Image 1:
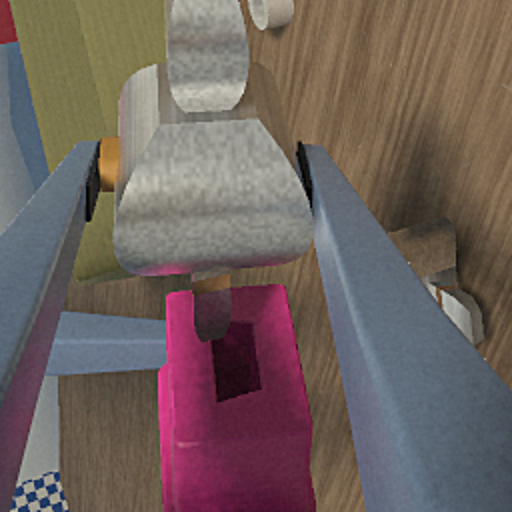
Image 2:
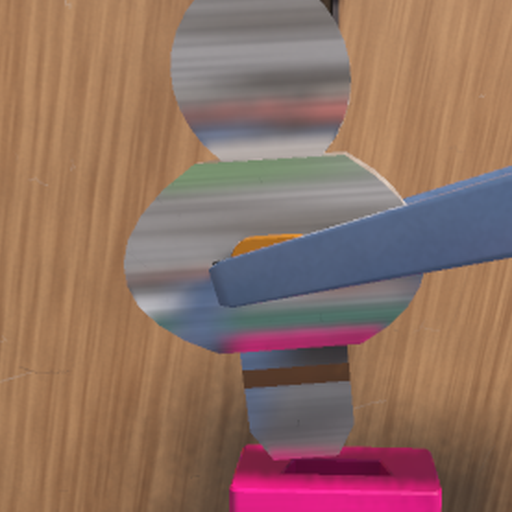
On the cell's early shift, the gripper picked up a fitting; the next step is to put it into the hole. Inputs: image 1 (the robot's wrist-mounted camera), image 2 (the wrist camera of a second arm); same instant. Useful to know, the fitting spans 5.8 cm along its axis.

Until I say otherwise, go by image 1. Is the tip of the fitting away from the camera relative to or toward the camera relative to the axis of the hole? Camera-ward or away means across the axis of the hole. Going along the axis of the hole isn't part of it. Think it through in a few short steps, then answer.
Image 1: tip at (210, 321), hole at (234, 356)
Image 2: tip at (307, 453), hole at (337, 466)
Let g be the gap along the axis, d the offset away from image 1's camera, and s the offset to the right in image 1
s ≈ -3.7 mm
In image 1 it looks 4.8 mm out along the axis: 0.66 g + 0.75 d + 0.01 s = 4.8
In image 2 it looks 1.7 mm out along the axis: 0.94 g + 0.04 d + 0.33 s = 1.7
Solving: g = 2.9 mm, d = 3.9 mm
So: away

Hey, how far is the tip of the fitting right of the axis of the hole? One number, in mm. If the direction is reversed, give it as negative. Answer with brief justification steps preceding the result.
Tip at (210, 321), hole at (234, 356)
Gap along the axis ≈ 3.0 mm
Pushed straight in, it lands at (210, 335)
Its miss has a component of 24.7 px left
Scale that way ≈ 6.71 px/mm
Offset = 24.7 / 6.71 = 3.7 mm
So: -3.7

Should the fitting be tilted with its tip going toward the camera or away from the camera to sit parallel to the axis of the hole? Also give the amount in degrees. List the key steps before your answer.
If it were straight, the fitting would be seen about 43° from end-on
It's seen about 49° from end-on
Its back end leans 49 - 43 = 6° away from the camera, so its tip points toward the camera
So: 6 deg away

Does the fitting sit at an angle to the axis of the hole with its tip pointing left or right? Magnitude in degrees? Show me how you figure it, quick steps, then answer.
Tip at (210, 321)
50 mm back along its center line: (203, 15)
If it were straight, that would be at (215, 34)
The difference has a component of 13.4 px left
At about 7.89 px/mm, that's 13.4 / 7.89 = 1.7 mm
Its back end leans asin(1.7 / 50) = 2° that way, so its tip points right
So: 2 deg right
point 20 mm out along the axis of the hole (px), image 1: (238, 254)
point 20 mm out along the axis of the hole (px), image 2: (340, 328)
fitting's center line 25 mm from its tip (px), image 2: (287, 271)
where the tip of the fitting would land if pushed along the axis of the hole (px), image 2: (306, 473)

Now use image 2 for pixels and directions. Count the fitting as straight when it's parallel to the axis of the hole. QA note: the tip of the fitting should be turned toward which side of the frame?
Left

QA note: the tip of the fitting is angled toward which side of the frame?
Right
